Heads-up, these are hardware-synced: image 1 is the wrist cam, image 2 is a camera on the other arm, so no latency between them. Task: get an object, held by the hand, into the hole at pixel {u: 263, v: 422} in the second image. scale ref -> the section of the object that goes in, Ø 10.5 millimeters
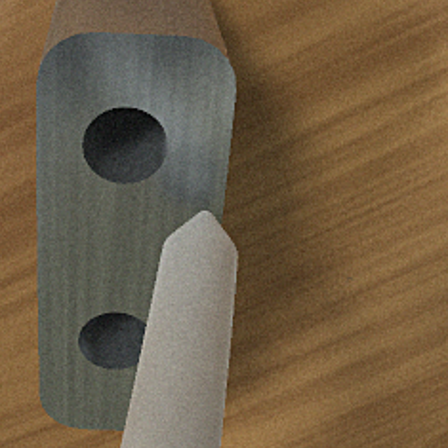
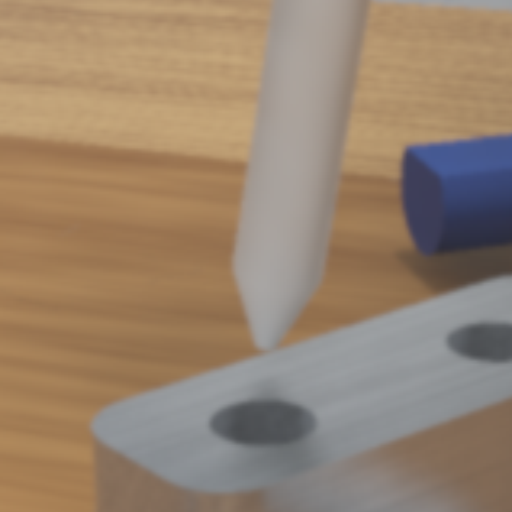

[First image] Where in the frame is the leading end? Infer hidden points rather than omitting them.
[205, 218]

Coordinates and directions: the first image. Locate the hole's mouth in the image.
[125, 146]

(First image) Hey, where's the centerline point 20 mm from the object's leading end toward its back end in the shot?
[192, 305]

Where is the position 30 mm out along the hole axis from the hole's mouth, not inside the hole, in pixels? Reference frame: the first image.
[125, 263]

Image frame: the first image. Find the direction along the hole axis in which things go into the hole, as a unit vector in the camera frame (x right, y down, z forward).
[0.00, -0.46, 0.89]

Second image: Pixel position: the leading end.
[265, 344]

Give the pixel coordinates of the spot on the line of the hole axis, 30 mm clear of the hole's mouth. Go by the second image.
[261, 162]

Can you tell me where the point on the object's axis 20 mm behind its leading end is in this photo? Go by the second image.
[291, 186]

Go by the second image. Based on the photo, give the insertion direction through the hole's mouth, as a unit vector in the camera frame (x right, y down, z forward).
[0.03, 0.86, 0.51]

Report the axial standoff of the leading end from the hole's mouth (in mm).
3 mm

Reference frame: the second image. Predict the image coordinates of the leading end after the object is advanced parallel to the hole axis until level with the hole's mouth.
[265, 366]

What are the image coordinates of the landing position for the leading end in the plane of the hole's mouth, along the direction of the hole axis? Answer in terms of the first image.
[203, 208]

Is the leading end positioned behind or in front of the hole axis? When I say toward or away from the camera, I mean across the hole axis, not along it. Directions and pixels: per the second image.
Behind

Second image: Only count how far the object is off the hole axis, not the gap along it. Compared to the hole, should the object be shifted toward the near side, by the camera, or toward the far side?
Toward the near side, 16 mm.

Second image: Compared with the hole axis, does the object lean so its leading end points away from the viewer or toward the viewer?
Away
